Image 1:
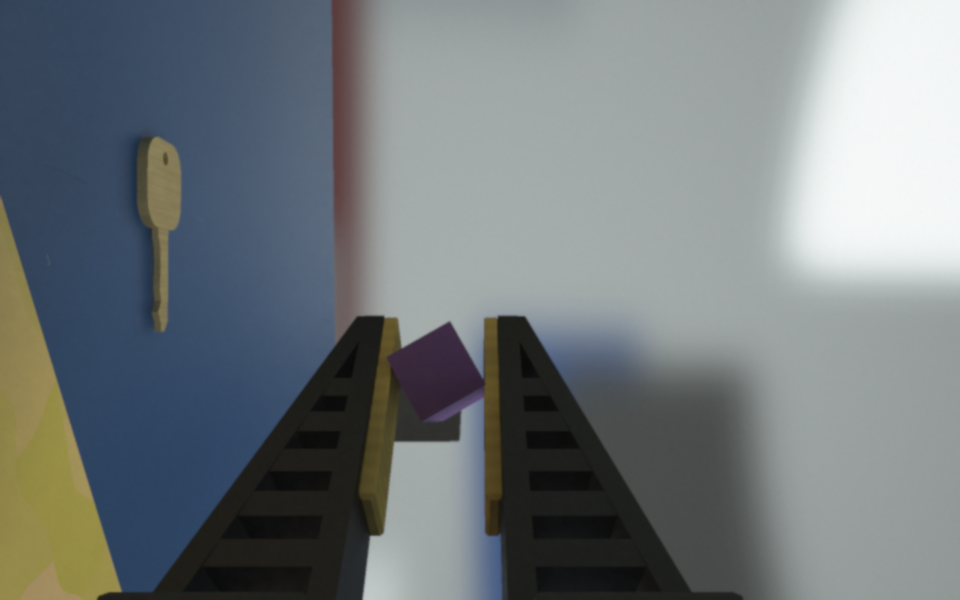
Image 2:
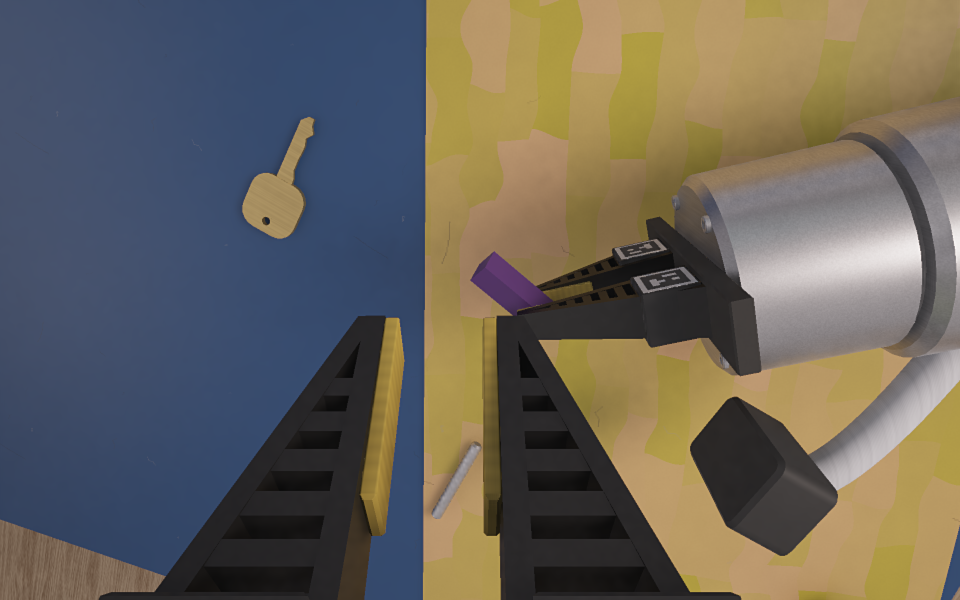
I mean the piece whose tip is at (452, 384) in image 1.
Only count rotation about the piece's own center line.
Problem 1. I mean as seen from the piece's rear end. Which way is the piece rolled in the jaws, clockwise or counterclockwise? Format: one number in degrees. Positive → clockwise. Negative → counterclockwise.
-30
